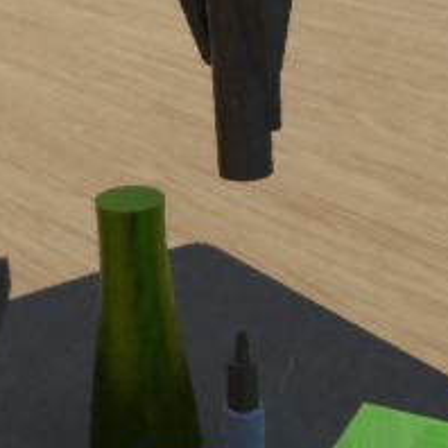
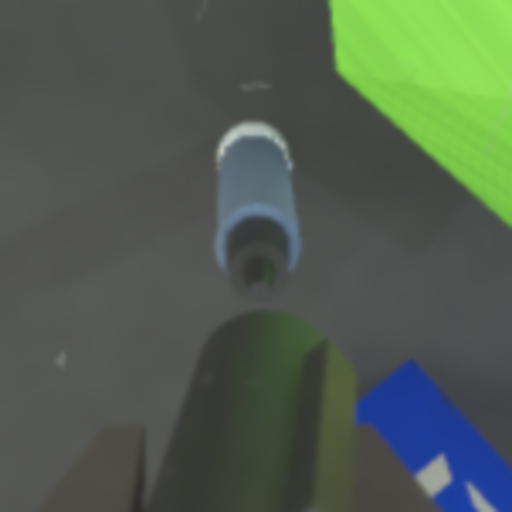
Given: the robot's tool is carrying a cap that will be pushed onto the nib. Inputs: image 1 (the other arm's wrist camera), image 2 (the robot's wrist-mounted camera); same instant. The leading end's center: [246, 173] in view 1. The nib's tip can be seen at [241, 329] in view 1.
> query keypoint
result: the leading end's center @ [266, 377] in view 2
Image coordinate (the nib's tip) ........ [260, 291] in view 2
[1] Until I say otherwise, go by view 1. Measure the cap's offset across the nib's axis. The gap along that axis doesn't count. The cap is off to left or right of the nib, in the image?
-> Right
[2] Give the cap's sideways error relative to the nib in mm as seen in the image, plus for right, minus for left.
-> +1.8 mm
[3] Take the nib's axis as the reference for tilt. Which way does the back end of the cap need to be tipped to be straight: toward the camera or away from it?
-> The back end needs to be tipped toward the camera.
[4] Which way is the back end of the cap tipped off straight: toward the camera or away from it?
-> The back end is tipped away from the camera.
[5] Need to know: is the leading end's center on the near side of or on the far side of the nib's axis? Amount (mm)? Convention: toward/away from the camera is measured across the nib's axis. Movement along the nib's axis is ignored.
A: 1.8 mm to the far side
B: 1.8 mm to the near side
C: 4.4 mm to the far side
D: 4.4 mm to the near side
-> A
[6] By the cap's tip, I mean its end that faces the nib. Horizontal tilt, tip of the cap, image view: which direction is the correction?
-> Left
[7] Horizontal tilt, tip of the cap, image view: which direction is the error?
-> Right
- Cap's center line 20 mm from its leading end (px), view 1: [240, 84]
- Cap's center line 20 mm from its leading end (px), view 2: [251, 452]
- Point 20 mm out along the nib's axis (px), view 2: [263, 344]
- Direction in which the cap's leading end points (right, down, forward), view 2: [0.07, -0.33, 0.94]
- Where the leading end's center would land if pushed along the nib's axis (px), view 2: [260, 269]
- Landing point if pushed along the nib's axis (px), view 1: [249, 325]
